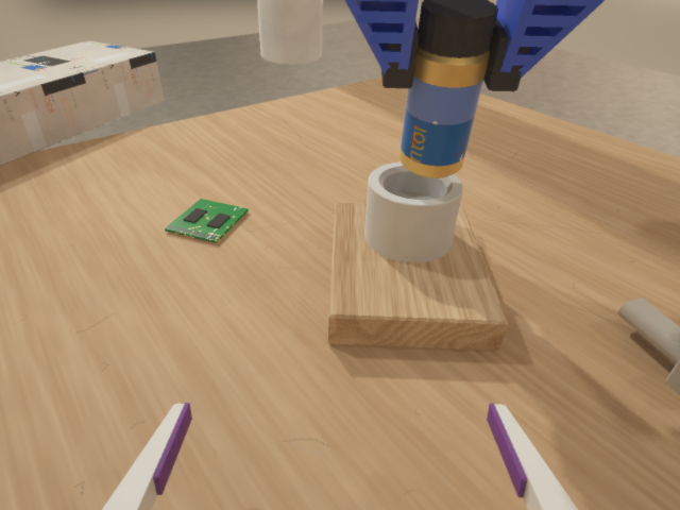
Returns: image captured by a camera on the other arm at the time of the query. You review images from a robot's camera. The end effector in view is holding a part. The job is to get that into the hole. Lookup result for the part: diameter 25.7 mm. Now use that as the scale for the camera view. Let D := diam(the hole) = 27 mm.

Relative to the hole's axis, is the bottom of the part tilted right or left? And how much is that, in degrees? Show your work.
Bottom at (430, 163)
50 mm back along its center line: (453, 36)
If it were straight, that would be at (450, 30)
The difference has a component of 3.4 px right
At about 2.99 px/mm, that's 3.4 / 2.99 = 1.1 mm
Its tail end leans asin(1.1 / 50) = 1° that way, so its bottom points left
So: 1 degree left
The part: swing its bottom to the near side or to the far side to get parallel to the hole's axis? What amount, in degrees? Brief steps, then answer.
If it were straight, the part would be seen about 66° from end-on
It's seen about 58° from end-on
Its tail end leans 66 - 58 = 8° to the near side, so its bottom points to the far side
So: 8 degrees to the near side
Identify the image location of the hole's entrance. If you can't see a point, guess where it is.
(415, 181)
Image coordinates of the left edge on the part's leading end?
(403, 159)
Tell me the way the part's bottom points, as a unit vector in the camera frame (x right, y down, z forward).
[-0.01, 0.72, 0.70]
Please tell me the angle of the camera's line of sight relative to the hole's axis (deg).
63
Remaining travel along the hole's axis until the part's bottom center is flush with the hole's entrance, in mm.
8.4 mm
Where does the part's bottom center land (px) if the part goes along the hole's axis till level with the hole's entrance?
(427, 181)
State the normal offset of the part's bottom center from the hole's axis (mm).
5.1
